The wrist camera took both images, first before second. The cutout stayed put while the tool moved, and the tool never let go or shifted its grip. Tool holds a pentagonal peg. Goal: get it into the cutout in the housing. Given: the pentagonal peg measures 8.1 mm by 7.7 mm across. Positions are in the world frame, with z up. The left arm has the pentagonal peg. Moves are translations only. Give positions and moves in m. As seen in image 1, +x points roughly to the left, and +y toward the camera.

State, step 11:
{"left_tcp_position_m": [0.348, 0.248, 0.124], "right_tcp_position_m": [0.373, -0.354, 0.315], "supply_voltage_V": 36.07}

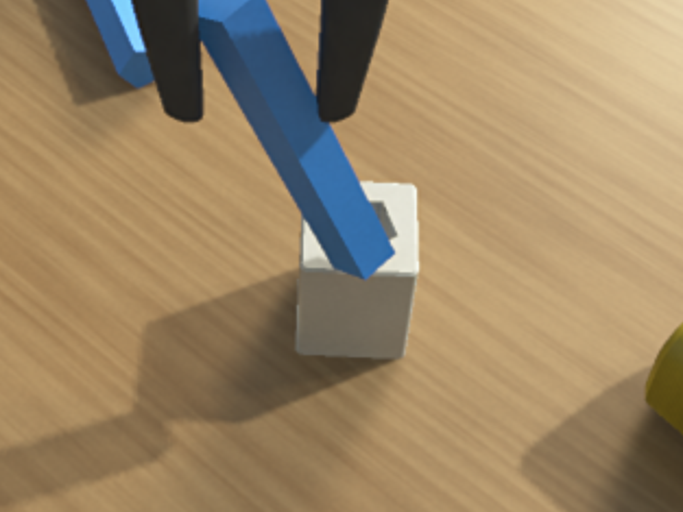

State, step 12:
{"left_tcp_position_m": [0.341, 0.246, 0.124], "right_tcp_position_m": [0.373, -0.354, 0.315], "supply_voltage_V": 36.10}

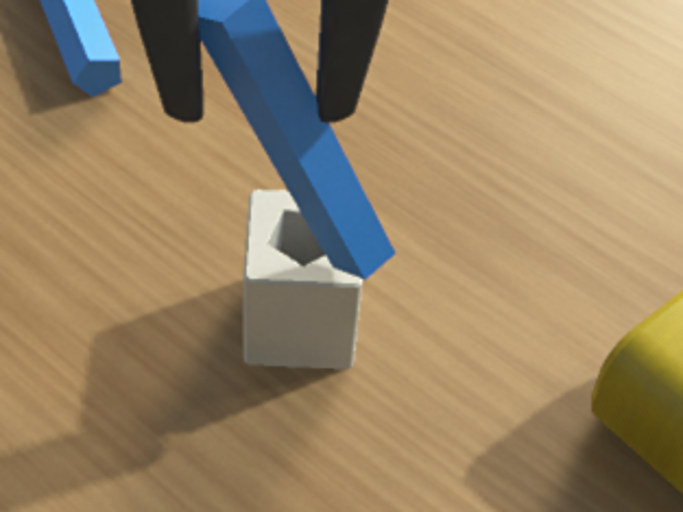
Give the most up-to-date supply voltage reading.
36.10 V
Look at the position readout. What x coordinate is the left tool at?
0.341
